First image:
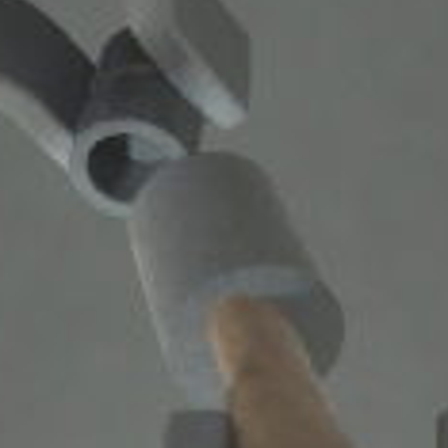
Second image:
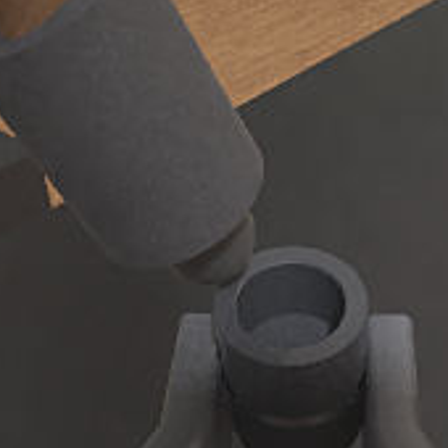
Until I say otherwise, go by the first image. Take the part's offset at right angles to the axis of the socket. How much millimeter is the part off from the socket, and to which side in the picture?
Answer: 7.8 mm to the right
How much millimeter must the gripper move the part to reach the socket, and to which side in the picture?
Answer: 7.8 mm to the left
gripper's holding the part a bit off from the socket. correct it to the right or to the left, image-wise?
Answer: to the left
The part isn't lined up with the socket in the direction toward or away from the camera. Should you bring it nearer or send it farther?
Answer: Farther
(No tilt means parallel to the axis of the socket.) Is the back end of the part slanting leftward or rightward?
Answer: It slants rightward.
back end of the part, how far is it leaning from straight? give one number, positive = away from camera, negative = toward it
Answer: -15°
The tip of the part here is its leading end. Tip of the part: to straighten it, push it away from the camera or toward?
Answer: Toward
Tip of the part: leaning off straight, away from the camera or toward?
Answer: Away
